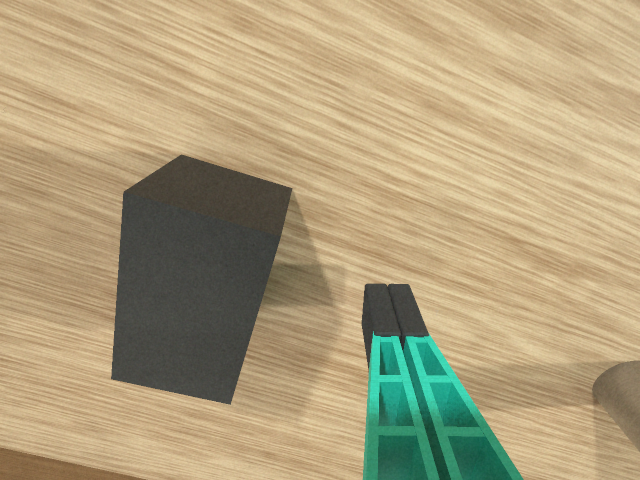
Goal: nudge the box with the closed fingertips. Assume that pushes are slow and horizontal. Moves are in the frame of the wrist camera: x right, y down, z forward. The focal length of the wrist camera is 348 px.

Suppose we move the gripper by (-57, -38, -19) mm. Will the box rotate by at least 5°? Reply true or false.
true
